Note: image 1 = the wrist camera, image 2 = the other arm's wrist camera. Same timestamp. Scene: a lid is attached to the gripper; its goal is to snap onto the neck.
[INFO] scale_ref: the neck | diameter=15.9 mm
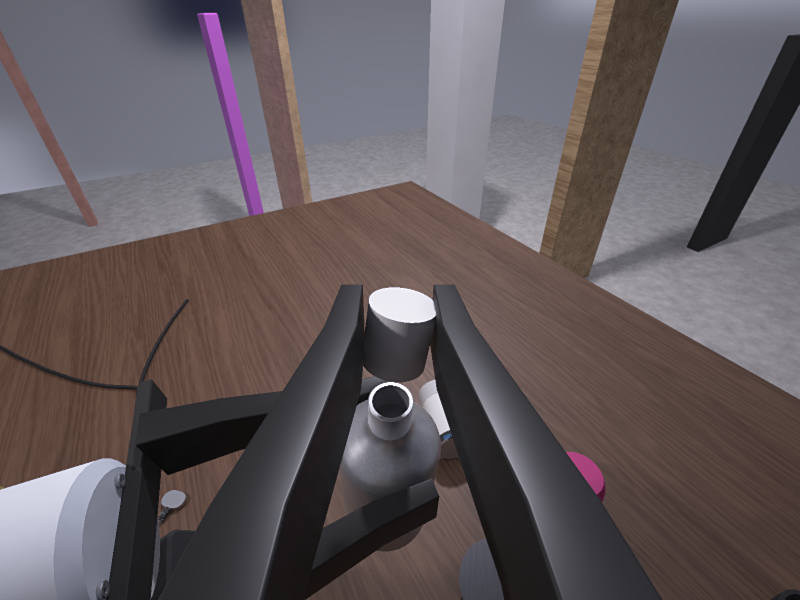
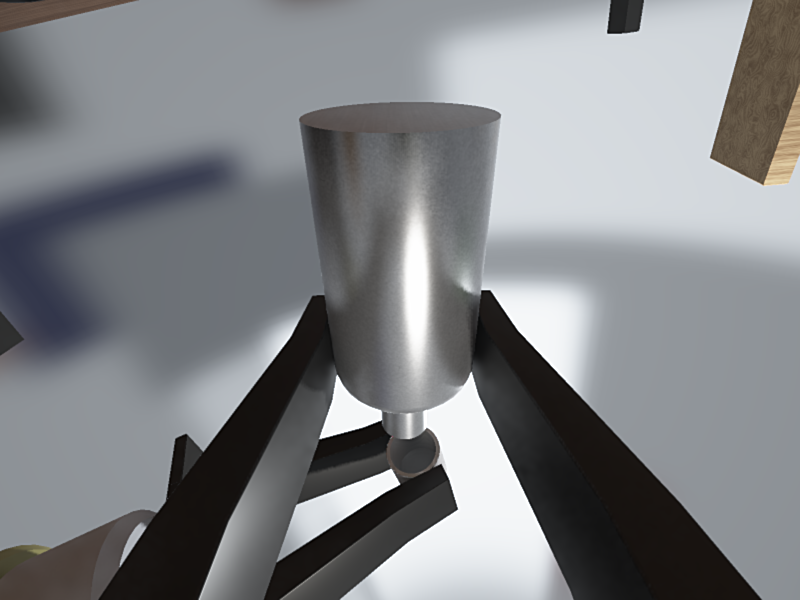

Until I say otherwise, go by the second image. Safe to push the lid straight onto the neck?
No. Swing the lid's back end 11° to the left and 12° toward the viewer, pivoting on its leading end. Move the lid 2.8 mm to the left and 1.3 mm toward the viewer. Then slide it straight on.

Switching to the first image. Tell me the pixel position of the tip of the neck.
(390, 400)

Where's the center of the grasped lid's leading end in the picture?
(393, 361)

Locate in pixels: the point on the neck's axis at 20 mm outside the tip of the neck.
(392, 365)

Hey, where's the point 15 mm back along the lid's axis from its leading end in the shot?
(400, 322)

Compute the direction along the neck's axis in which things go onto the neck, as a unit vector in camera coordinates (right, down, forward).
[-0.04, 0.73, 0.68]

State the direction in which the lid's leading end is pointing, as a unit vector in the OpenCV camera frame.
[-0.15, 0.87, 0.47]

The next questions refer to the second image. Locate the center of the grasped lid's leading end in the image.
(412, 449)

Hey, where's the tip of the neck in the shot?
(404, 420)

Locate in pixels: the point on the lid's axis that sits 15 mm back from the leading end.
(419, 465)

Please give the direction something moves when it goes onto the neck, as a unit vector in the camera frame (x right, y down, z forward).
[-0.02, -0.84, -0.55]

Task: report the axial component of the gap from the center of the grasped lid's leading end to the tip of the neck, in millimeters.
18.0

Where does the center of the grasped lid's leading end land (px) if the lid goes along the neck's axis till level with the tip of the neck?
(412, 417)

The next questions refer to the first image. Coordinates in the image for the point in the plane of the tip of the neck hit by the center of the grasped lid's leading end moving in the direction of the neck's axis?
(391, 393)
